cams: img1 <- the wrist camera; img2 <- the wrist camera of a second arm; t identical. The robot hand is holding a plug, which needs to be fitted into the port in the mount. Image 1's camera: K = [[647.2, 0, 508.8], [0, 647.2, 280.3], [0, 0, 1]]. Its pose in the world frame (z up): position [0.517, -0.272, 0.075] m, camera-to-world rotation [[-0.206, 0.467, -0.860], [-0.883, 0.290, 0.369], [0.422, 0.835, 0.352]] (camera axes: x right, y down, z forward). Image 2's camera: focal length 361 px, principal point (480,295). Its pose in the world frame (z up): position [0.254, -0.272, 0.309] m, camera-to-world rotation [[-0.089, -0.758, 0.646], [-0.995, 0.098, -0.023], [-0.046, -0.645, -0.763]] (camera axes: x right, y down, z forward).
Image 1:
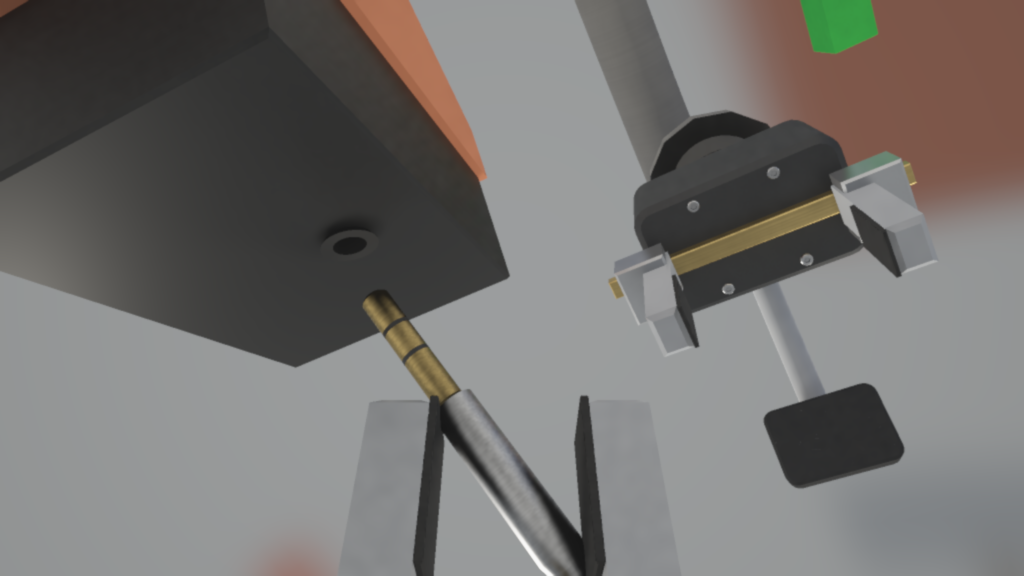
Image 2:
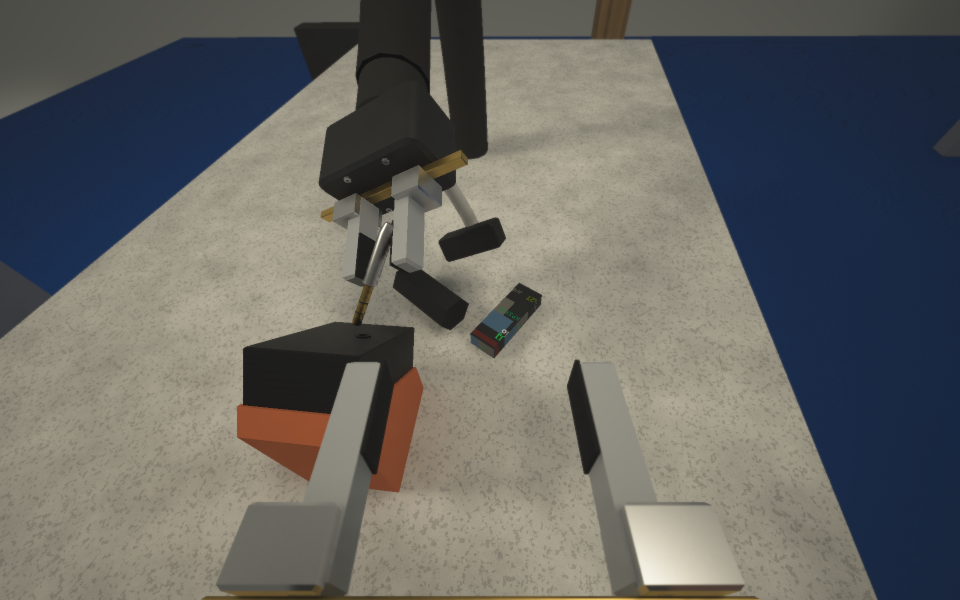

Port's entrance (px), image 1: (349,245)
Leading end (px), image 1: (373,296)
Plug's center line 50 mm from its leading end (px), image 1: (512,486)
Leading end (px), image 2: (356,324)
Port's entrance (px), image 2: (363,335)
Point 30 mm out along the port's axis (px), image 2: (364,292)
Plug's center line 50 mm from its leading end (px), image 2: (379,255)
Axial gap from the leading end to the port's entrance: 8.7 mm
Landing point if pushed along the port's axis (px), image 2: (355,337)
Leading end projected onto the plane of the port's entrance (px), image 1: (365,262)

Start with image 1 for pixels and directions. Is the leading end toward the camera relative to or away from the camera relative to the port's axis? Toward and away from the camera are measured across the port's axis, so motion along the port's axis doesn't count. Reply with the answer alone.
Away

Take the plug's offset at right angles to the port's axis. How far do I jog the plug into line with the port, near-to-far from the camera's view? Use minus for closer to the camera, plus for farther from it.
-8.5 mm

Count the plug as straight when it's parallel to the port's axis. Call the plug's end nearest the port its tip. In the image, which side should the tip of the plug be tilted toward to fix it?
Right

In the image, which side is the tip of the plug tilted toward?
Left

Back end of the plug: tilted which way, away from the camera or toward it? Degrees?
Toward the camera, 3°

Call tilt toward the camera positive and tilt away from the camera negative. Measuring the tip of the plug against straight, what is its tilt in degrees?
-3°

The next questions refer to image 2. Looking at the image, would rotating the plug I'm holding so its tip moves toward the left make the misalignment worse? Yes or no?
Yes

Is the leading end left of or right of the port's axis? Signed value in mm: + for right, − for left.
-4.9
